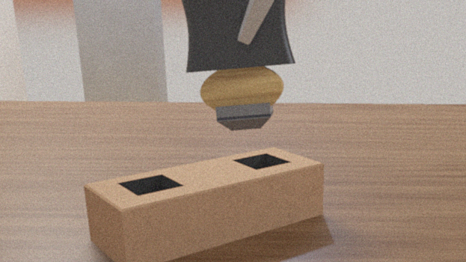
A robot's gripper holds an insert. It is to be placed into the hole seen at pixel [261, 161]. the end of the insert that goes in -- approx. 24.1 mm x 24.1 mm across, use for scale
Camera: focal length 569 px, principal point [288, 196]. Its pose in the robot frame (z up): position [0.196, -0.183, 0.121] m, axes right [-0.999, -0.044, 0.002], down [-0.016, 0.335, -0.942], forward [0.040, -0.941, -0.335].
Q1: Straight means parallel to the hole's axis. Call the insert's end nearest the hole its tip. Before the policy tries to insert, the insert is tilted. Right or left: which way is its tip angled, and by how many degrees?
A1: Right, 4 degrees
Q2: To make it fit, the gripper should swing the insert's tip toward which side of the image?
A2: Left
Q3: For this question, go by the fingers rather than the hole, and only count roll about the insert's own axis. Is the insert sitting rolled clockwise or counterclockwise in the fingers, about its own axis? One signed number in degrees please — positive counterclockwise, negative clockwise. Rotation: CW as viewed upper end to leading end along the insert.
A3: -15
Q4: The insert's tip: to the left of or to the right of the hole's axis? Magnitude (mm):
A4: Left, 7 mm
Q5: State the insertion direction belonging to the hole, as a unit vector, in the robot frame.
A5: [0.00, 0.00, -1.00]
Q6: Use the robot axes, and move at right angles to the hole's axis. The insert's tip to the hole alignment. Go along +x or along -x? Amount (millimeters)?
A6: -x, 2 mm
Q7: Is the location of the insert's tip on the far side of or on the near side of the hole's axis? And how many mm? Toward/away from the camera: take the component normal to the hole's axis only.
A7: Near side, 51 mm
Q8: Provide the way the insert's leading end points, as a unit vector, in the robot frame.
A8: [-0.09, 0.11, -0.99]
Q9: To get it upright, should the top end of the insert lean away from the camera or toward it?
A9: toward
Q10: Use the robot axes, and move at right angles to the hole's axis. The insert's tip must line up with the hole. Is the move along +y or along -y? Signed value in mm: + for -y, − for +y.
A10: +52
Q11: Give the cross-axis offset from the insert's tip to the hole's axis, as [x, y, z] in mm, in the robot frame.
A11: [-1.5, -51.7, 0.0]
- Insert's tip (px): [247, 128]
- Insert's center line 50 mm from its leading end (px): [236, 16]
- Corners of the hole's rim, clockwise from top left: [231, 160], [266, 153], [292, 162], [256, 170]
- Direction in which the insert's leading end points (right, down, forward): [0.08, 0.97, 0.22]
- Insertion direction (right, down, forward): [0.00, 0.94, 0.33]
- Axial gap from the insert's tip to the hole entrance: 31 mm
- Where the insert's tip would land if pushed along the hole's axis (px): [248, 190]
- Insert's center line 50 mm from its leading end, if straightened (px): [244, 15]
